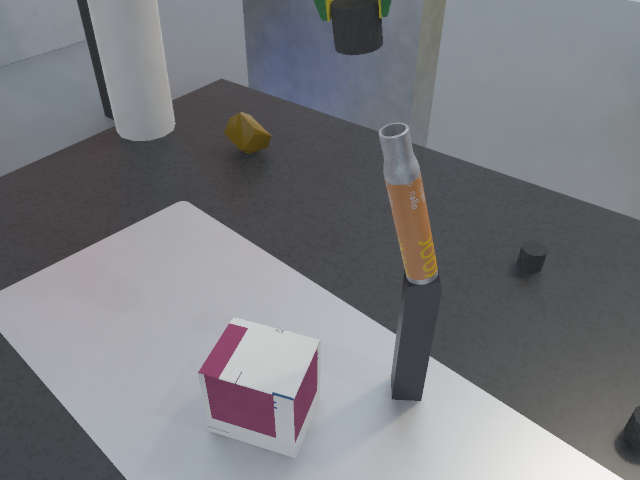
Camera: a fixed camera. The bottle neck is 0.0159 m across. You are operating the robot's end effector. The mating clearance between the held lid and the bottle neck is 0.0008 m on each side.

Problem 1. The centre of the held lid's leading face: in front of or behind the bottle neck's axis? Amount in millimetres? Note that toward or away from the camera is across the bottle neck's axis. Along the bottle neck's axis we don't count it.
3 mm behind
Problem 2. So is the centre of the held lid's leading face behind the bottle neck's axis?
Yes
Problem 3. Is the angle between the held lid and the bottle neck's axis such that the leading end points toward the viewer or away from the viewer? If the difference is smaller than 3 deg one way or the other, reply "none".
none
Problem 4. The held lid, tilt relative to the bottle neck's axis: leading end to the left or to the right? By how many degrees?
7 deg left
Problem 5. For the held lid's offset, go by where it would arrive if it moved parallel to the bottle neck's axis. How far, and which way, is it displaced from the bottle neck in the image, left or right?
8 mm left
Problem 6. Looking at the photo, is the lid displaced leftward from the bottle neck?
Yes
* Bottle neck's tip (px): (393, 129)
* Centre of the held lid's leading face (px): (358, 45)
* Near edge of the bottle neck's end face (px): (394, 137)
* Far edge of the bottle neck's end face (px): (391, 123)
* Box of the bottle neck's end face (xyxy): [378, 122, 408, 137]
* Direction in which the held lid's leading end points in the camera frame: [0.12, 0.77, 0.62]
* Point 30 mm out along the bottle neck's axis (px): (382, 76)
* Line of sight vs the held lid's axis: 70 deg
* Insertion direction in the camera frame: [0.25, 0.77, 0.59]
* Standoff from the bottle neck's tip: 46 mm
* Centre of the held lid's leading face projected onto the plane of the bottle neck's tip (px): (377, 130)
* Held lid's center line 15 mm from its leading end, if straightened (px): (352, 14)
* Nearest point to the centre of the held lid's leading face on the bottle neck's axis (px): (376, 43)
